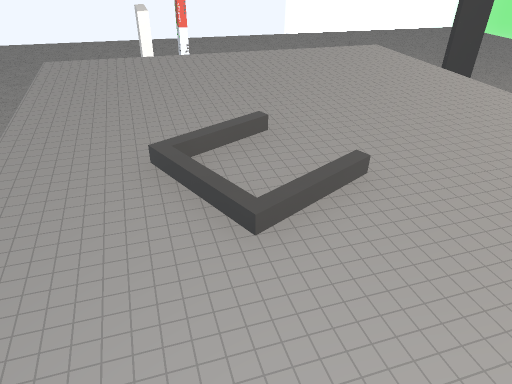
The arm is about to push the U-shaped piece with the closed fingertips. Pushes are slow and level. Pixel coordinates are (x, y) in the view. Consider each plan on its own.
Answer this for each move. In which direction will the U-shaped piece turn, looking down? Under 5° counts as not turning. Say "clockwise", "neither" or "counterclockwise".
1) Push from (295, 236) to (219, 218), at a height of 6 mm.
clockwise
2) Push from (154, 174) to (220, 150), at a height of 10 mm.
clockwise
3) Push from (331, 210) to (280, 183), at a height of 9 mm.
neither
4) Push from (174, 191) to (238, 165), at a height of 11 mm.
neither
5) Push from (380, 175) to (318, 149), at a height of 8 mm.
counterclockwise
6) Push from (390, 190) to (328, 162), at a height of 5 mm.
counterclockwise
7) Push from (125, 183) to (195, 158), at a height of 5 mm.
clockwise
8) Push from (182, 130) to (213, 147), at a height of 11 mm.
neither
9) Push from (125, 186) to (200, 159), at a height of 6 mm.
clockwise
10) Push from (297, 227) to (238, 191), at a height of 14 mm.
clockwise
